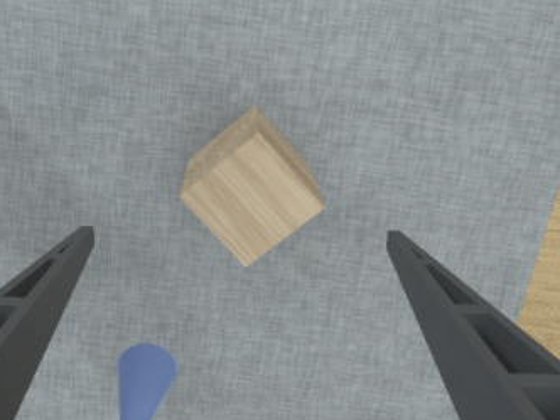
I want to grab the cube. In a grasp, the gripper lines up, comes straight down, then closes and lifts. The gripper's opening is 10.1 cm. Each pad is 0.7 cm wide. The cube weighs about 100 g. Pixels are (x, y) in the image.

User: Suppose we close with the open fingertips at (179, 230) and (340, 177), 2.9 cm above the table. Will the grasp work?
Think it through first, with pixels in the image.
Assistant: Way in: clear.
The fingers overlap it by 2.6 cm from their tips.
Width at the pads: 6.0 cm
Once gripped, the pads press on it about 10° from head-on.
Weight: about 100 g
Center of mass: (251, 180), 1.7 cm horizontally from the middle of where it's gripped
The pads can hold that.
Answer: Yes.
